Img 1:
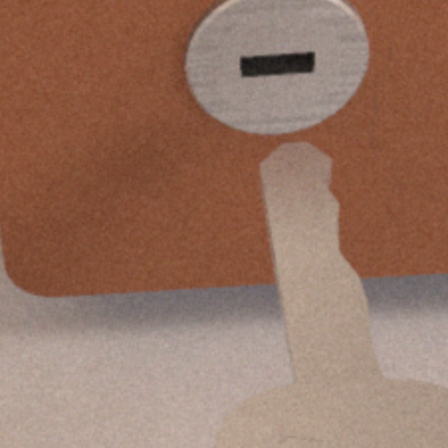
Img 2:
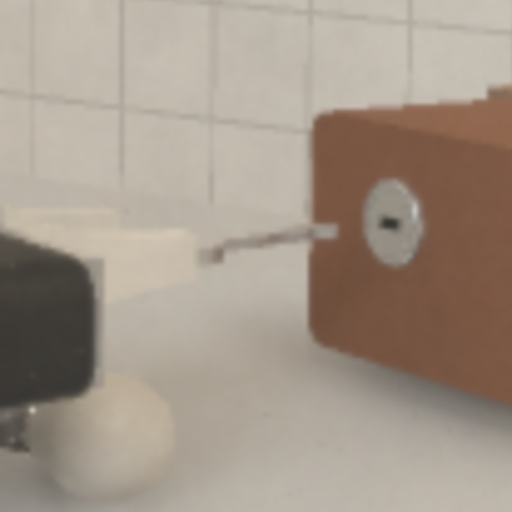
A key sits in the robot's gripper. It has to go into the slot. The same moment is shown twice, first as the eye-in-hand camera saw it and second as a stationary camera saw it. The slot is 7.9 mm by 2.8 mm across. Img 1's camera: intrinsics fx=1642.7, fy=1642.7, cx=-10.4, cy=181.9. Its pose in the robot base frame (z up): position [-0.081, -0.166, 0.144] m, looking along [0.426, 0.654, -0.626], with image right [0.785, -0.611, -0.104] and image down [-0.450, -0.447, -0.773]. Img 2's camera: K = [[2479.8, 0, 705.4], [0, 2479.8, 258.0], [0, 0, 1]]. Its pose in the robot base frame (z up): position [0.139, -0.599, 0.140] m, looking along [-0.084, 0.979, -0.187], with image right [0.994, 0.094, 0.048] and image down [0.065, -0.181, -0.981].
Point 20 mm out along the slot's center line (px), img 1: (300, 183)
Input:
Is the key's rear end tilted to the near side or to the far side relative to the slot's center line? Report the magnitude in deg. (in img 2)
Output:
0 deg
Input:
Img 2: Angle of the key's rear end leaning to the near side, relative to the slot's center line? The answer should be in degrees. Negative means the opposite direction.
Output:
0
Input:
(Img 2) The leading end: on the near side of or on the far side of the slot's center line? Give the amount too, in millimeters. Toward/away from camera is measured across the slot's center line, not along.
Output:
0.0 mm
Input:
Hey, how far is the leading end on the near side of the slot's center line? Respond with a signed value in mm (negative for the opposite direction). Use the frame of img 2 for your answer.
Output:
0.0
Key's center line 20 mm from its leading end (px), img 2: (259, 238)
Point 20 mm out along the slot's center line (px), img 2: (317, 231)
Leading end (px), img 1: (294, 152)
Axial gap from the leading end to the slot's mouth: 15.2 mm
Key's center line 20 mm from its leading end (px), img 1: (322, 289)
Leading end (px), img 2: (335, 229)
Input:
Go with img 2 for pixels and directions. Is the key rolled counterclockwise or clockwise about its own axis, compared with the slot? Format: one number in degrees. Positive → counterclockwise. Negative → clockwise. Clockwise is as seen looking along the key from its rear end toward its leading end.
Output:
0
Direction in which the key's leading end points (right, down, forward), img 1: [0.02, -0.63, 0.78]
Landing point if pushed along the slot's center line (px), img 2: (390, 223)
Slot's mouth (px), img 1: (277, 64)
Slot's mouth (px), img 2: (390, 223)
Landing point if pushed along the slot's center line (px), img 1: (277, 64)
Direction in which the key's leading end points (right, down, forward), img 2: [0.70, -0.10, 0.71]
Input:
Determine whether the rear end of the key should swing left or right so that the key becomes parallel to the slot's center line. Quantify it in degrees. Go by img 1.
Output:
0 deg
